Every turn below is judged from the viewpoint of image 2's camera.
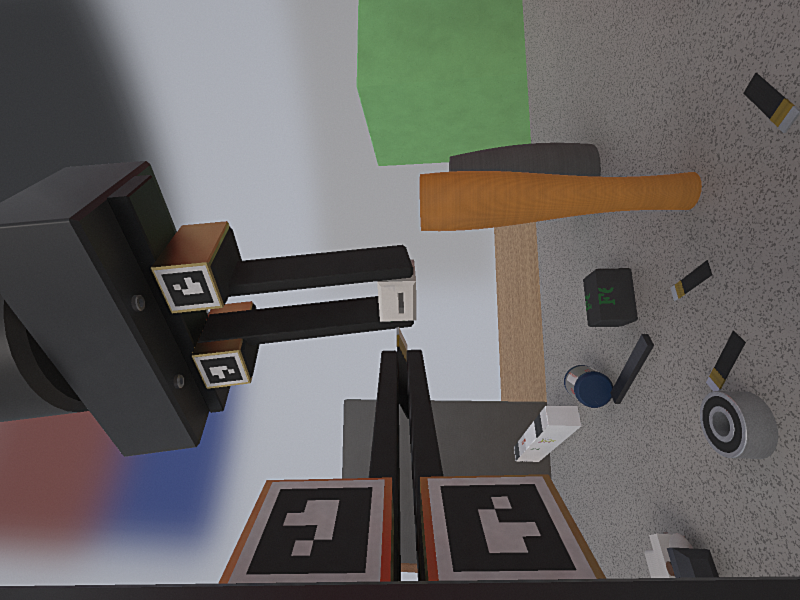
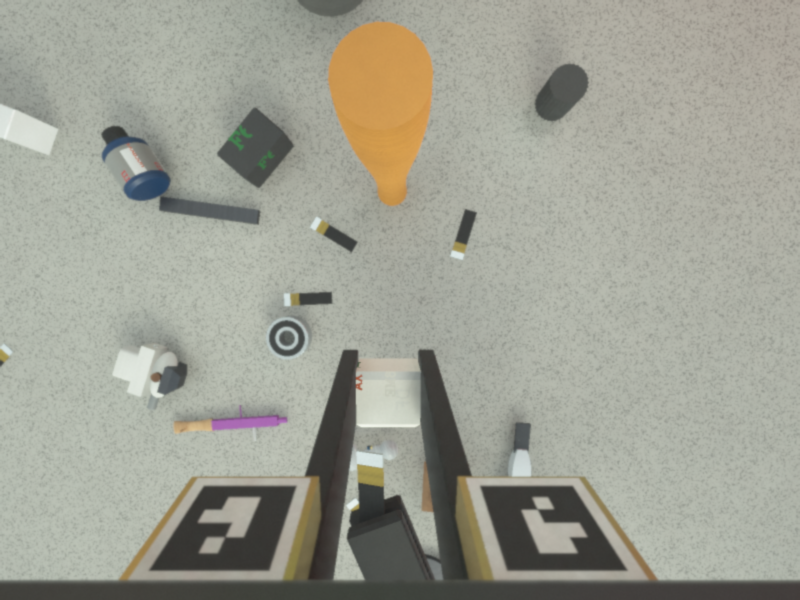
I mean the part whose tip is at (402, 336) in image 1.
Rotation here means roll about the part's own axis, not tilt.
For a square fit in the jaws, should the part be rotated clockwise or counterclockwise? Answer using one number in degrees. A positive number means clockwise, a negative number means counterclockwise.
-19
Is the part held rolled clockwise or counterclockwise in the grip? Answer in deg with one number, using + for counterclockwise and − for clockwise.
-19
